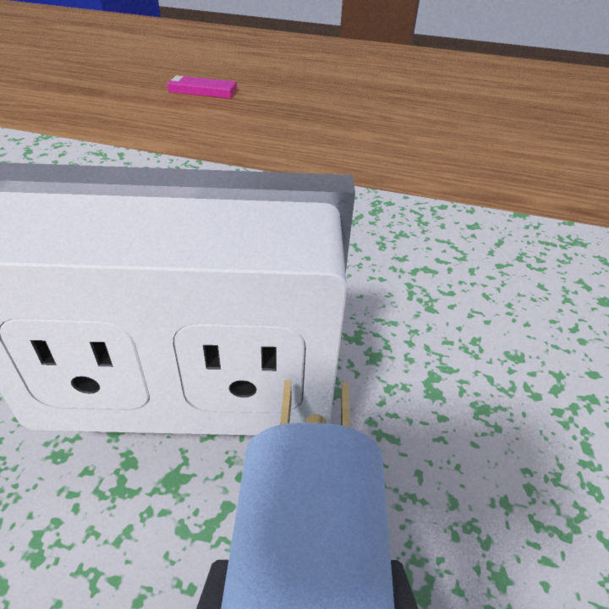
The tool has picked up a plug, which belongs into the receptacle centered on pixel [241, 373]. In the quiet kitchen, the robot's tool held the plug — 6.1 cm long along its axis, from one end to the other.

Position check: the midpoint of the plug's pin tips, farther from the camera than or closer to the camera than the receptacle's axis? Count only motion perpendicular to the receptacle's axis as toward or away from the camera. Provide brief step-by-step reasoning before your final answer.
Leading end at (316, 403), receptacle at (241, 373)
Gap along the axis ≈ 4.2 mm
Pushed straight in, it lands at (315, 389)
Its miss has a component of 12.7 px farther from the camera
Scale that way ≈ 2.72 px/mm
Offset = 12.7 / 2.72 = 4.7 mm
=> Farther
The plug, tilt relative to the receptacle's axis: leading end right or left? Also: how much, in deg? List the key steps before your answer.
Leading end at (316, 403)
30 mm back along its center line: (311, 532)
If it were straight, that would be at (318, 534)
The difference has a component of 7.7 px left
At about 5.34 px/mm, that's 7.7 / 5.34 = 1.4 mm
Its back end leans asin(1.4 / 30) = 3° that way, so its leading end points right
=> 3° right
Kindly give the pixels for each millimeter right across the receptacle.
4.4
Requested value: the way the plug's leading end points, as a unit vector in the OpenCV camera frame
[0.05, -0.66, 0.75]
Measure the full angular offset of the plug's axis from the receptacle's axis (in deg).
3
